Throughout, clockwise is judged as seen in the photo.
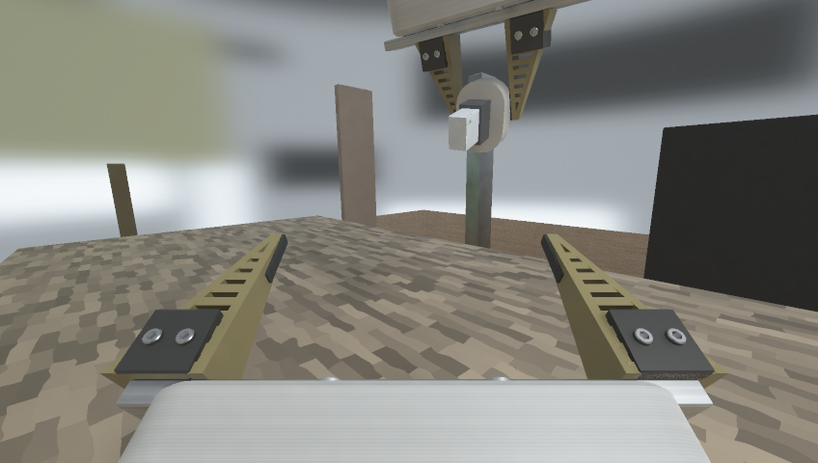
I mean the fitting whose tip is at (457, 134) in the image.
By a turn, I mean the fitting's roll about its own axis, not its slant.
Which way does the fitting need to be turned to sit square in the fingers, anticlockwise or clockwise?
Anticlockwise
